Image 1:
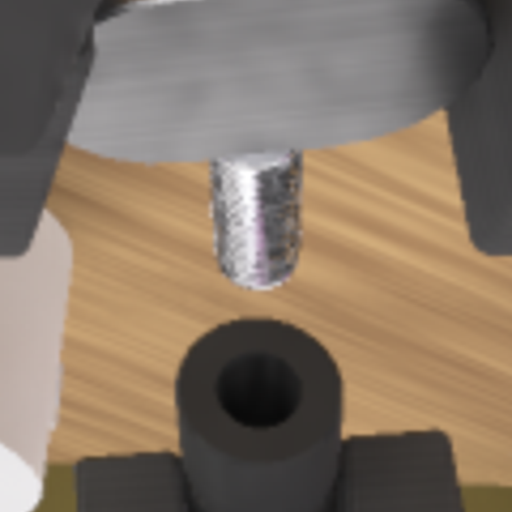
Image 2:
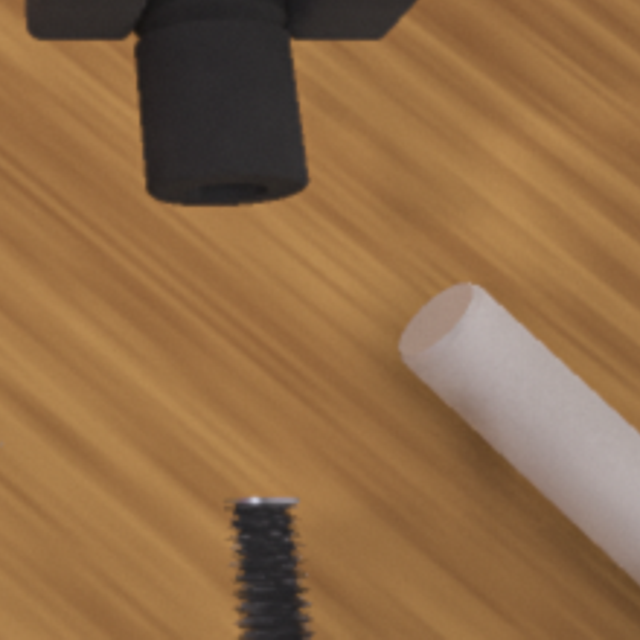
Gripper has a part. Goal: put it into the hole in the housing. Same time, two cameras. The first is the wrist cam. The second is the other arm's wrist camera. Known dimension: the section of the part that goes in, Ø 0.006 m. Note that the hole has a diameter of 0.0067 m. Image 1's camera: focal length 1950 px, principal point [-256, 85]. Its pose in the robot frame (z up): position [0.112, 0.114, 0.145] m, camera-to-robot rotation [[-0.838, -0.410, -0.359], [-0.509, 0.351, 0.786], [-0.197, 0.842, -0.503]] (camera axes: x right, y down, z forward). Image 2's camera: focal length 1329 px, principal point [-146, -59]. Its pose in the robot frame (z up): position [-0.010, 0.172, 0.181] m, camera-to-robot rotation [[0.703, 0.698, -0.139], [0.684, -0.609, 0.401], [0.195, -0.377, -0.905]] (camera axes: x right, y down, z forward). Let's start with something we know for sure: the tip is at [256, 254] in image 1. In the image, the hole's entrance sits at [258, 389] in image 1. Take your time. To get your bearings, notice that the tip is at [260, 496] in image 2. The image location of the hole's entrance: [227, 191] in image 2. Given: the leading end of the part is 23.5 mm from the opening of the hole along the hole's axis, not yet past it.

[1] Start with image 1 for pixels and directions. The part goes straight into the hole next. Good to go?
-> Yes. It's lined up and straight, so guide it straight in.
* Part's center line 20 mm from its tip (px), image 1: [255, 105]
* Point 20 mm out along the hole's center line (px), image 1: [257, 276]
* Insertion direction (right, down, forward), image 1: [0.22, 0.53, 0.82]
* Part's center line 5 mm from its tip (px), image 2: [268, 569]
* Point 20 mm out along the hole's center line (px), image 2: [255, 448]
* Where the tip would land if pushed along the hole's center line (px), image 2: [227, 191]
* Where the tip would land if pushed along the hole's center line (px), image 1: [258, 389]
